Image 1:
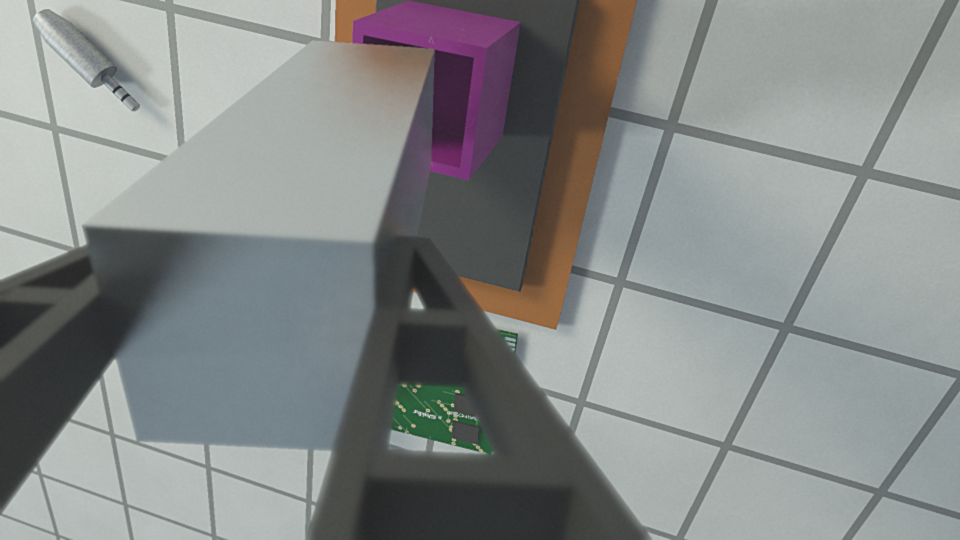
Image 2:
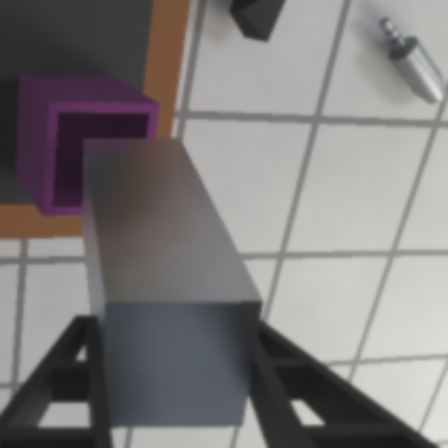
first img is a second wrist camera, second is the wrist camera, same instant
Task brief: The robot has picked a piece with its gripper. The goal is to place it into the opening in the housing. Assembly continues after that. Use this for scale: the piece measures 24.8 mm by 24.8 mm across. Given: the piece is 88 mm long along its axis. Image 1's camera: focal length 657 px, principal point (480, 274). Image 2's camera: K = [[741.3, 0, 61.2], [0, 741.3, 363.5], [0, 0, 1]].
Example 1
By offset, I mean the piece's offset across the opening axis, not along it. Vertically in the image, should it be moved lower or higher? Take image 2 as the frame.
Higher
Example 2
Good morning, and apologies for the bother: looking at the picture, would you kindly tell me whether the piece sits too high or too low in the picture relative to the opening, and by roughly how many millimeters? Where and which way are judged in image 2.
Too low, by 2.8 mm
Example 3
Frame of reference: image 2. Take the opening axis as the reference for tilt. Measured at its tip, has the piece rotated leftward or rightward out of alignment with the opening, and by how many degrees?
Rightward, 15°
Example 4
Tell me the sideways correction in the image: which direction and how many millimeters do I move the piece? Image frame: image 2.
Left, 3.7 mm
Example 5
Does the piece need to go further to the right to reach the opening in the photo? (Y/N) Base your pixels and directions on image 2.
N
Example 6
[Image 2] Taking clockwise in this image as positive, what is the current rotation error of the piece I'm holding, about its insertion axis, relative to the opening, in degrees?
-4°
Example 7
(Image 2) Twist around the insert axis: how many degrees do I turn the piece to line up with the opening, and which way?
4°, clockwise
